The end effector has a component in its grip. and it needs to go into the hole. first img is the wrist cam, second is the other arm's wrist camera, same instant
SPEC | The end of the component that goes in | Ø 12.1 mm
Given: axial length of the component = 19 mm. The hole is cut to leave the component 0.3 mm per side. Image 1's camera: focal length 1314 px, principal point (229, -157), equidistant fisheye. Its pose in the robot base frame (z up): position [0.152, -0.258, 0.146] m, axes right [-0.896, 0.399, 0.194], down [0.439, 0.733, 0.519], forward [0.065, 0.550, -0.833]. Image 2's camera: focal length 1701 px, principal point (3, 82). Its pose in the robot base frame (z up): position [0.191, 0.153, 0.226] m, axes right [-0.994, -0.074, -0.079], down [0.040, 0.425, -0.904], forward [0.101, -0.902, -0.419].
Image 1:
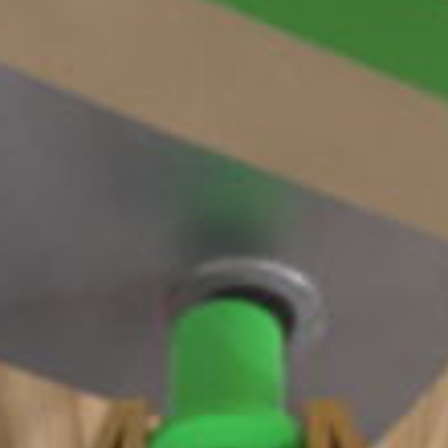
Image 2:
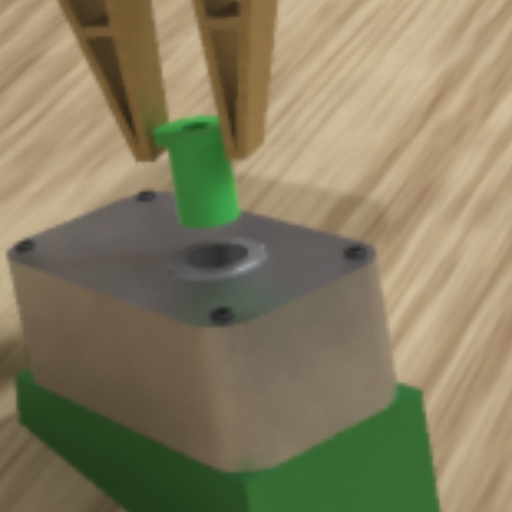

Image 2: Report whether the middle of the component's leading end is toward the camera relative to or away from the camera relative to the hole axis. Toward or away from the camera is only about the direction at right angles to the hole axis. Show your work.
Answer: Image 2: leading end at (209, 218), hole at (216, 256)
Image 1: leading end at (226, 339), hole at (242, 321)
Let g be the gap along the axis, d the offset away from image 2's camera, and s the offset to the right in image 2
s ≈ 0.1 mm
In image 2 it looks 7.6 mm out along the axis: 0.93 g + 0.36 d = 7.6
In image 1 it looks 2.1 mm out along the axis: 0.73 g - 0.61 d - 0.3 s = 2.1
Solving: g = 6.5 mm, d = 4.3 mm
Final answer: away

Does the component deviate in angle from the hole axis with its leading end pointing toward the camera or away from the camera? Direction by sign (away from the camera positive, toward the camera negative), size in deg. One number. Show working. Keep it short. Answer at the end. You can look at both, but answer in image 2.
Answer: If it were straight, the component would be seen about 70° from end-on
It's seen about 73° from end-on
Its tail end leans 73 - 70 = 3° away from the camera, so its leading end points toward the camera
Final answer: -3

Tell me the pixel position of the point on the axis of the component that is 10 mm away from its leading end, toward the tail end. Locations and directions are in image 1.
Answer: (226, 404)

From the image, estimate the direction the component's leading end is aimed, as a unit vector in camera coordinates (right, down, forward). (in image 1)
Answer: [0.00, -0.39, 0.92]

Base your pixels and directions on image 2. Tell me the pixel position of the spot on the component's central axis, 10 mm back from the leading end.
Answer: (202, 169)

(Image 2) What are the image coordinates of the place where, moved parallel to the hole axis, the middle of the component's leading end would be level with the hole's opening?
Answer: (214, 248)

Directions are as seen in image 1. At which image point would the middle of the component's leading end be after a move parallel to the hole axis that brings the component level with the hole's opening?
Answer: (226, 299)

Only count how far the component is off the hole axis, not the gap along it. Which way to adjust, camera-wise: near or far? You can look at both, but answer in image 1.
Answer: Far.

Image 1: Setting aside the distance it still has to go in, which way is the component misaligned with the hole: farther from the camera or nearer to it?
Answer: Nearer
